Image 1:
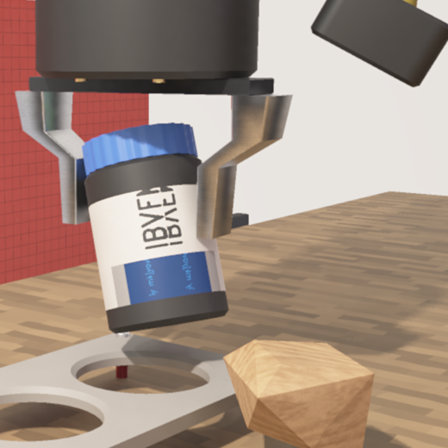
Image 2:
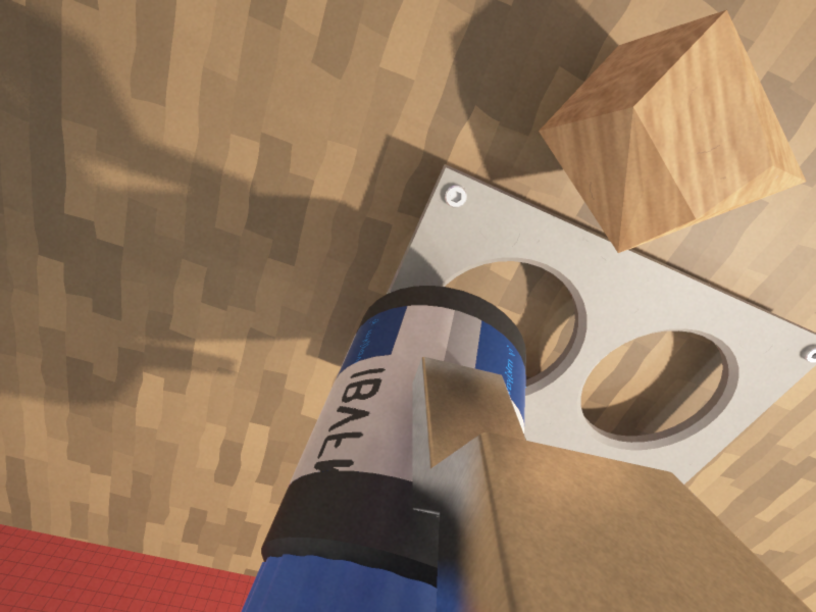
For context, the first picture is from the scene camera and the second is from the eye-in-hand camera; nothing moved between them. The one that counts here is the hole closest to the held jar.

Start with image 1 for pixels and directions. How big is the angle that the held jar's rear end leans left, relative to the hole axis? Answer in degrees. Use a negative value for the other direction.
11

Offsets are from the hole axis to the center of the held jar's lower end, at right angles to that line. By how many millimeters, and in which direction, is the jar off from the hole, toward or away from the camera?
18 mm away from the camera

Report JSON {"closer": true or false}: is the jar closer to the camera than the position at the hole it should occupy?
{"closer": false}

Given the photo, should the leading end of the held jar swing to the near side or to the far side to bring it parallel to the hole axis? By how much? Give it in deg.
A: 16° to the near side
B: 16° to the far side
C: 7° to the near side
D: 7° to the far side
B

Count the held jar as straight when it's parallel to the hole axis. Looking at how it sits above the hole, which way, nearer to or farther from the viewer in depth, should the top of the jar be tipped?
Toward the viewer

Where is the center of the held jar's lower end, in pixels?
(169, 324)

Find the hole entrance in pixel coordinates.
(142, 370)

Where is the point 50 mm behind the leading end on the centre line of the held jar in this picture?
(147, 199)

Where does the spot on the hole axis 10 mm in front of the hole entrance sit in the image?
(142, 345)

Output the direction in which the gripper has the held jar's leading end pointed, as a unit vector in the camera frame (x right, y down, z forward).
[0.16, 0.98, -0.12]

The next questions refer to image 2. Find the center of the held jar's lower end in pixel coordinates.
(441, 345)

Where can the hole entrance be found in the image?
(501, 336)

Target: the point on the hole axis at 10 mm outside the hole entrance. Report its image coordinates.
(507, 354)

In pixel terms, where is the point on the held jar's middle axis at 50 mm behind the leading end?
(399, 527)

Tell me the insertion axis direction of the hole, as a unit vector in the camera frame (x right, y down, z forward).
[0.00, -0.48, 0.88]

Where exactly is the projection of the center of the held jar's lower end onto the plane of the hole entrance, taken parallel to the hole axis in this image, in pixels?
(438, 321)

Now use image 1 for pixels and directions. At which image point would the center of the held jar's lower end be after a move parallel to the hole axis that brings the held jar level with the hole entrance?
(169, 357)

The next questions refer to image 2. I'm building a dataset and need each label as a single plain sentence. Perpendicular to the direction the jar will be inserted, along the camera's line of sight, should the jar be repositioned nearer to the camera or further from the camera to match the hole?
It should be repositioned further from the camera.

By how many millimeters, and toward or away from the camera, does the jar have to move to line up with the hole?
10 mm away from the camera.
